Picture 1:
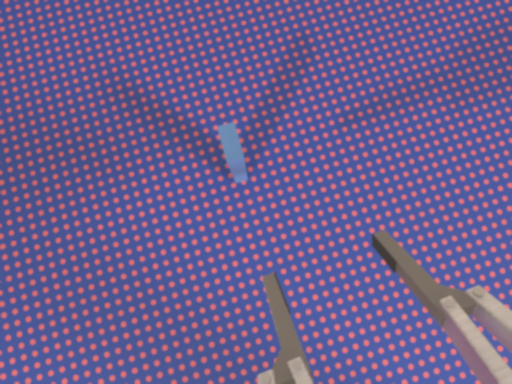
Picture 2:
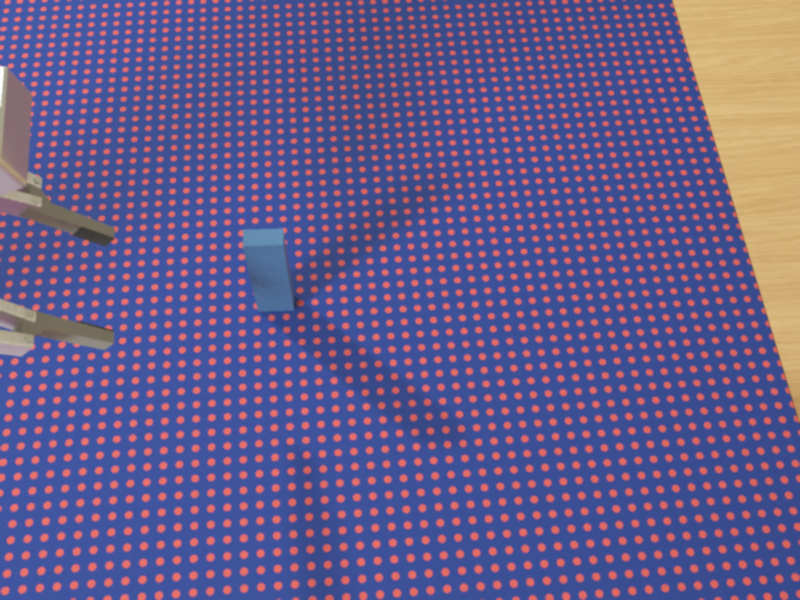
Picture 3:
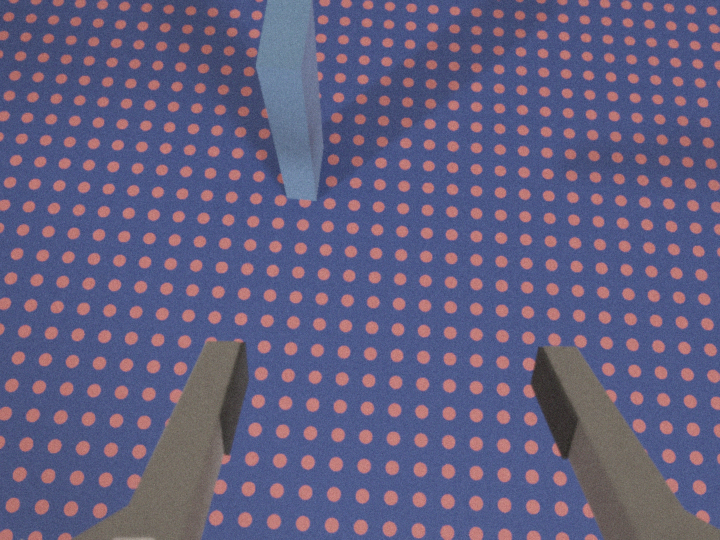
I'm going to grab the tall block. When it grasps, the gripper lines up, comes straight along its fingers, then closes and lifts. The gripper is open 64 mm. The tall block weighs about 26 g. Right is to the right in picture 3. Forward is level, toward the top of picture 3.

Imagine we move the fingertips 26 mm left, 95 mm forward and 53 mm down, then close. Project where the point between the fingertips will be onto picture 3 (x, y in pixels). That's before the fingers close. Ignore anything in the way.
[303, 118]

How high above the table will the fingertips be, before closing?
43 mm

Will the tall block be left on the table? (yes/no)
no
